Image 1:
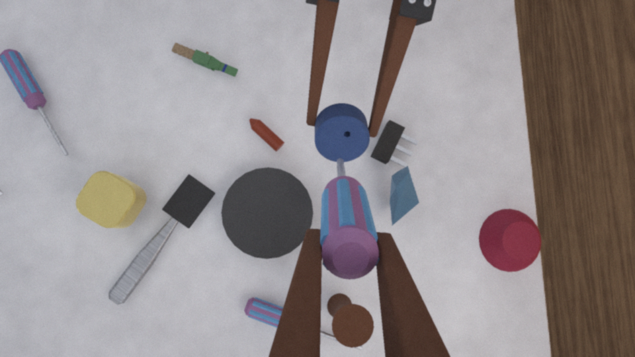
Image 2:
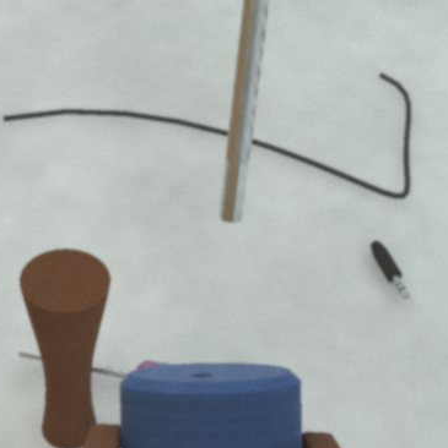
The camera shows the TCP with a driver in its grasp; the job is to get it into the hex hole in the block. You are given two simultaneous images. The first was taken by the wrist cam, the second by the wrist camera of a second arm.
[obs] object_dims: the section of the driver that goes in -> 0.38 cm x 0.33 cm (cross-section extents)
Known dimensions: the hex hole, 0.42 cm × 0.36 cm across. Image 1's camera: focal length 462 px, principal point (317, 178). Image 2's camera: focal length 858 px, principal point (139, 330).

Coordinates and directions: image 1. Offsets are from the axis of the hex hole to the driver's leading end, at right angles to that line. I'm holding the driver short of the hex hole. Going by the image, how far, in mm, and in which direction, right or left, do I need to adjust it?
5.3 mm, right

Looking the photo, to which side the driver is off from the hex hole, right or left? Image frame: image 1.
Left

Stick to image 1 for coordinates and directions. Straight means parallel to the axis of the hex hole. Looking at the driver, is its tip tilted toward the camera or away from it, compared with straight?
away

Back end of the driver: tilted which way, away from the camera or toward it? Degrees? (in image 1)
Toward the camera, 21°

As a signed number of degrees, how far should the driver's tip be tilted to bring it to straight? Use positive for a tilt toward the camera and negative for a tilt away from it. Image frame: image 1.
+21°
